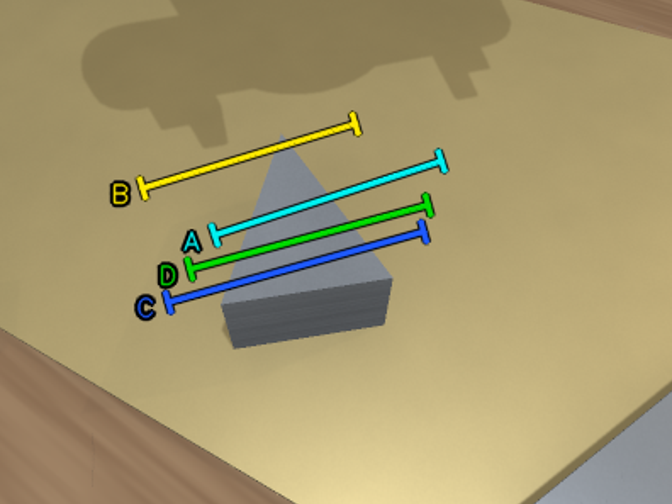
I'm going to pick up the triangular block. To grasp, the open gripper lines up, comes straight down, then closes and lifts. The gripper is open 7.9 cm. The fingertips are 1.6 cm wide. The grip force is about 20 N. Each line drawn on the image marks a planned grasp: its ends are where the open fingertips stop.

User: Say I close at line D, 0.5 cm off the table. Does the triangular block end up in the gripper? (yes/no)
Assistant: yes
